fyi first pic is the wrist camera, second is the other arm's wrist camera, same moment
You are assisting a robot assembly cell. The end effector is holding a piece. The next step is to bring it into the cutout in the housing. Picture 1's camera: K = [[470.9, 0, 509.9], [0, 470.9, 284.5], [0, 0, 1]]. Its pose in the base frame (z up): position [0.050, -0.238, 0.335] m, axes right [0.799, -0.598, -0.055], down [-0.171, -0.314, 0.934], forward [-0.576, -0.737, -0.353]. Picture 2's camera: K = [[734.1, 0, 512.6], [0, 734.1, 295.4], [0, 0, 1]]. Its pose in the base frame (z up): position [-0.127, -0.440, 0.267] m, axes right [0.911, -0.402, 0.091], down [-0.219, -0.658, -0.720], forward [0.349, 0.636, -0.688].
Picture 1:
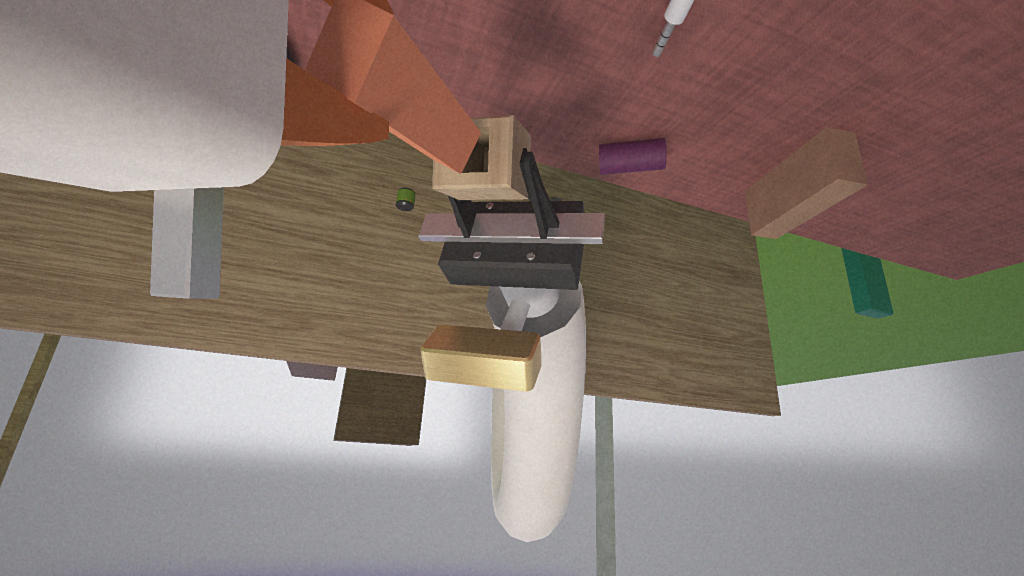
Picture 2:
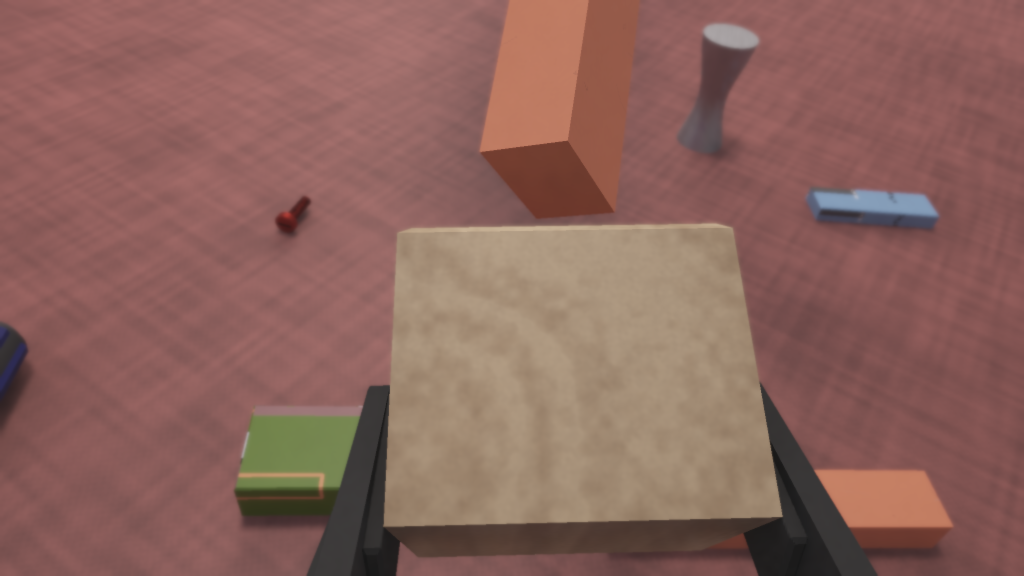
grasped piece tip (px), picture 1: (457,146)
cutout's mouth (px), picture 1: (474,149)
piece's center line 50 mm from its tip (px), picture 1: (425,117)
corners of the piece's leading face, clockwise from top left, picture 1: (454,119), (481,132), (460,174), (434,160)
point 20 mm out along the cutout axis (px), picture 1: (457,138)
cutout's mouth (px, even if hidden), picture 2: (567,283)
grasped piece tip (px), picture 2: (550,183)
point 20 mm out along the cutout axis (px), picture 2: (560,167)
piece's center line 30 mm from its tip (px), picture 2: (575,25)
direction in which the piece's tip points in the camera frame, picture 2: [-0.15, 0.92, -0.35]
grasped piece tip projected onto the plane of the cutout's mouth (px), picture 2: (555,275)
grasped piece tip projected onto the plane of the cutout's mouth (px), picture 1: (470,155)

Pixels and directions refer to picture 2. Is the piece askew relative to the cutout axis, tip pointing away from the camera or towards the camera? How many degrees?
away, 2.8°

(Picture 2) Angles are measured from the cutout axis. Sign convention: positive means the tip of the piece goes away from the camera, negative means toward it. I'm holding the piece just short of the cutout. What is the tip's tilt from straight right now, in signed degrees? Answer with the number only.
2.8

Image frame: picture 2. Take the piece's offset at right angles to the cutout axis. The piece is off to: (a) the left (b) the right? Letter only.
a

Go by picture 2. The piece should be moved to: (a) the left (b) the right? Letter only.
b

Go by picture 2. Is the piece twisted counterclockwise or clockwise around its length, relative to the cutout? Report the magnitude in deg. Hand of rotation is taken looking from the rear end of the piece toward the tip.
clockwise, 26.1°

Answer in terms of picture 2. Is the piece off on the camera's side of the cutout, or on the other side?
the camera's side

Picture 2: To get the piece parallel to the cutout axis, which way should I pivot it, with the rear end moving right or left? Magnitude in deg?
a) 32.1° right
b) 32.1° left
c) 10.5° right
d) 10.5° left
d

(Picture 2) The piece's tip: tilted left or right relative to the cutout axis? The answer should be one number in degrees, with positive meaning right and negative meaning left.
-10.5

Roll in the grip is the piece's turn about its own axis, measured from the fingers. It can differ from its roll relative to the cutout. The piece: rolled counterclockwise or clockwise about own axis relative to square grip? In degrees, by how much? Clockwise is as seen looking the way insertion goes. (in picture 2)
clockwise, 25.5°

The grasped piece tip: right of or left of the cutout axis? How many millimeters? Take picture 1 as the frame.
left, 2.0 mm

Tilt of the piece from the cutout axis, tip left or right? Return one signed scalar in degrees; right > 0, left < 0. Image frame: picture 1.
-10.1
